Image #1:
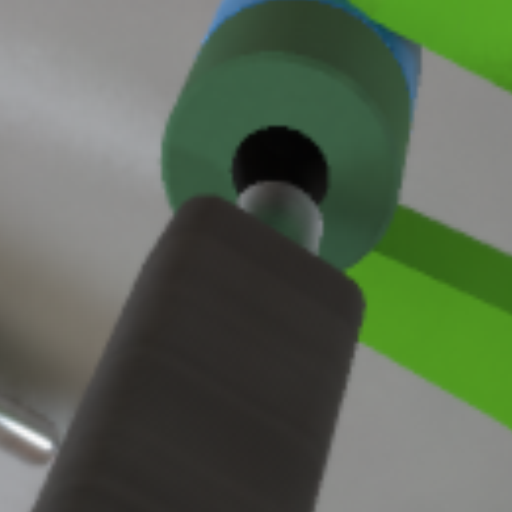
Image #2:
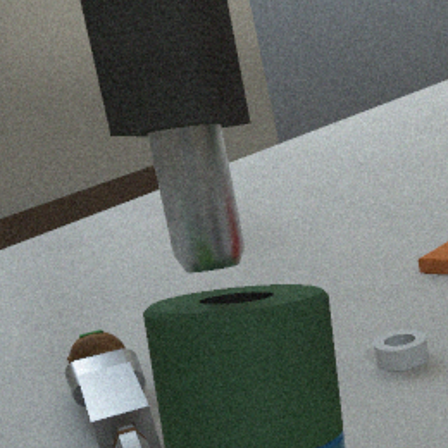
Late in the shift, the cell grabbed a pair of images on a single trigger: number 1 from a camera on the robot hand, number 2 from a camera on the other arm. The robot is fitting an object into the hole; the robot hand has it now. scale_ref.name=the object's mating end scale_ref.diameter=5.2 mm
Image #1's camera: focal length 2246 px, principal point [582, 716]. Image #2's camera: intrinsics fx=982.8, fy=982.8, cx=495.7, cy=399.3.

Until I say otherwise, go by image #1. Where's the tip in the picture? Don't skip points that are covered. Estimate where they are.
[280, 215]

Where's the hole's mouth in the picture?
[280, 174]

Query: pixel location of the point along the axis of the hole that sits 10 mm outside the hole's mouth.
[260, 238]

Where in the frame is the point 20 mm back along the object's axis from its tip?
[221, 380]

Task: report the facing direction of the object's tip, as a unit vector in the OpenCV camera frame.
[0.04, -0.59, 0.81]

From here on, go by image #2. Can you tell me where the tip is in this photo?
[213, 268]

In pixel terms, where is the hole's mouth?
[236, 297]

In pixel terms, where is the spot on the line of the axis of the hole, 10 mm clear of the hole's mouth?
[218, 163]

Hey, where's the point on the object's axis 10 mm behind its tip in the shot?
[184, 131]

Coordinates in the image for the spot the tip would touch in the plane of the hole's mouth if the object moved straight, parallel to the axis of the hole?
[217, 300]

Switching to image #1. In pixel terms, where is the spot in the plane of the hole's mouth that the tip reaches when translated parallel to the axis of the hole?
[284, 199]

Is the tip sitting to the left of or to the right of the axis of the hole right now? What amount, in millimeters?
0.6 mm right

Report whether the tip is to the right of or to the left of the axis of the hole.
Right

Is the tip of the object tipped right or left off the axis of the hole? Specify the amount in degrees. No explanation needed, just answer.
1.3° right

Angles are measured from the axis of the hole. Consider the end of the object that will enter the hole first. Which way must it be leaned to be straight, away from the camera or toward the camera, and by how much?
Away from the camera, 3.7°

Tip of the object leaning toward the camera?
Yes

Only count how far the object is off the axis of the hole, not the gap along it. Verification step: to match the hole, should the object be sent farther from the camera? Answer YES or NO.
NO

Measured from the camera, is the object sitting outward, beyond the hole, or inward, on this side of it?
Outward

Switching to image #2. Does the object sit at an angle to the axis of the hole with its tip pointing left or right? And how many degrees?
3.6° right

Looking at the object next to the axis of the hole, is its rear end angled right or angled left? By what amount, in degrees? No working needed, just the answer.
3.6° left

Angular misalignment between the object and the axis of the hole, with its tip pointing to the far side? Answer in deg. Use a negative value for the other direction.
-1.5
